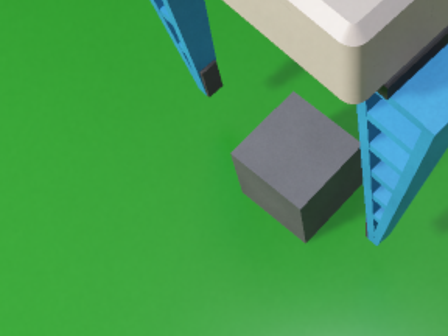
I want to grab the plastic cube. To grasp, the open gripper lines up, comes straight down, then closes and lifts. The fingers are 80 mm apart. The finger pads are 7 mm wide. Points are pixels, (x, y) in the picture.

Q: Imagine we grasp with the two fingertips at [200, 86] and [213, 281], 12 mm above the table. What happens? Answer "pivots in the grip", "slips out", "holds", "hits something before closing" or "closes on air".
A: closes on air
